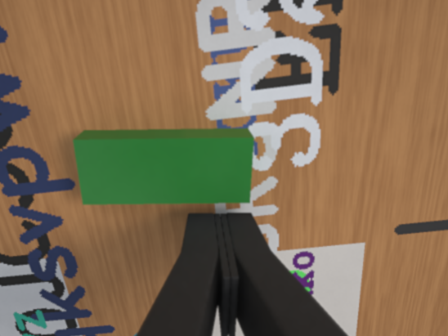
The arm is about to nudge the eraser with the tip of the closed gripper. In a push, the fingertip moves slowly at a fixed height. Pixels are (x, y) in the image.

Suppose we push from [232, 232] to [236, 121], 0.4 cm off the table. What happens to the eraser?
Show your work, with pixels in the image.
In the image, it goes mostly up.
The center of mass is at [166, 166].
The push's line passes right of the center of mass.
Pushing up, right of the center of mass, turns it counterclockwise.
Answer: It slides, and turns counterclockwise by about 55° (seen from above).
